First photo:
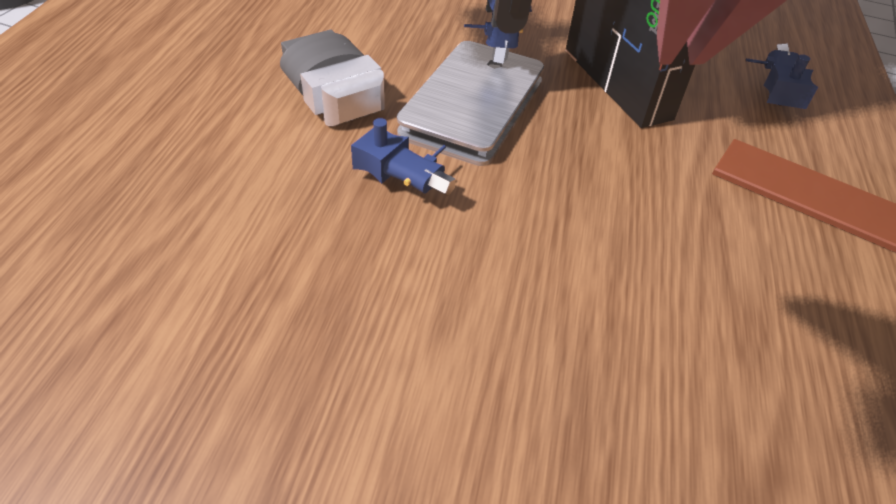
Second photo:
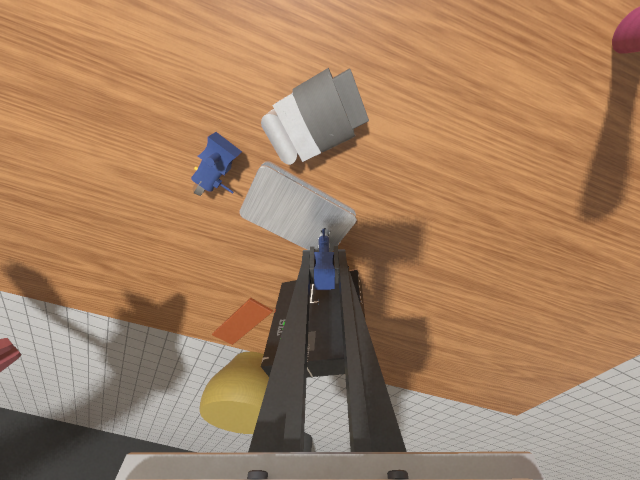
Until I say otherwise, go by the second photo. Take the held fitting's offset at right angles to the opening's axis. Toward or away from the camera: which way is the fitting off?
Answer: Away from the camera
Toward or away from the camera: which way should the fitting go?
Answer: Toward the camera
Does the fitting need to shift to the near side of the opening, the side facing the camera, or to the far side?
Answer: near
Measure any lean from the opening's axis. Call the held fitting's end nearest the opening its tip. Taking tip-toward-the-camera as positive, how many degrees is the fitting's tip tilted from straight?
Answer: 4 degrees
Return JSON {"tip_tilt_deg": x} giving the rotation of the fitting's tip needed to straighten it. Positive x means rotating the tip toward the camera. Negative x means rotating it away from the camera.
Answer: {"tip_tilt_deg": -4}
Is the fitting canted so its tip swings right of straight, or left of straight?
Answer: Left
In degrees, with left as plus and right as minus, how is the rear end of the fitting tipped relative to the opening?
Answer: -4°
